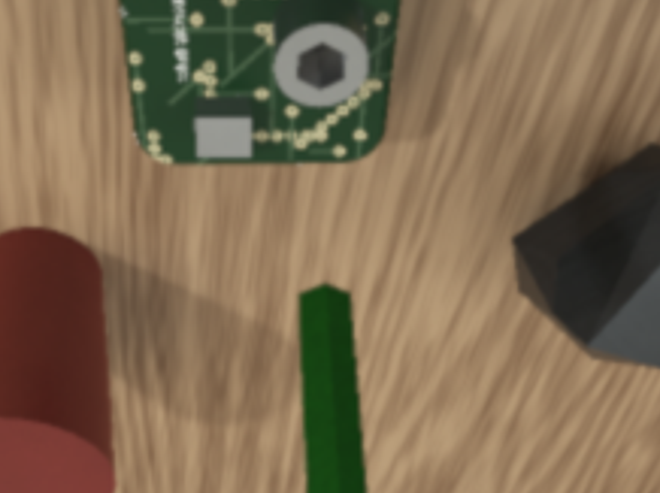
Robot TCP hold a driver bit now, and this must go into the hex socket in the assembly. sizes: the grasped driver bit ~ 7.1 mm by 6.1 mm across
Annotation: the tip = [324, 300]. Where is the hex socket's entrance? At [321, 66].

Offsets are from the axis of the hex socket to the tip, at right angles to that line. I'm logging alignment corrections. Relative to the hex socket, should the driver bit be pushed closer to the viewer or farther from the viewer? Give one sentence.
It should be pushed closer to the viewer.

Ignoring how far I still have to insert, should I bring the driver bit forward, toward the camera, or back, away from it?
I should bring it forward.
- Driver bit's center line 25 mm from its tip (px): [335, 477]
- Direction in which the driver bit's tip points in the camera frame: [-0.02, -0.84, 0.54]
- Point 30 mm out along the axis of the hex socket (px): [333, 221]
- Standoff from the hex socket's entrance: 41 mm
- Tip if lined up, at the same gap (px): [338, 287]
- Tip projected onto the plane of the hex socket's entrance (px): [309, 81]
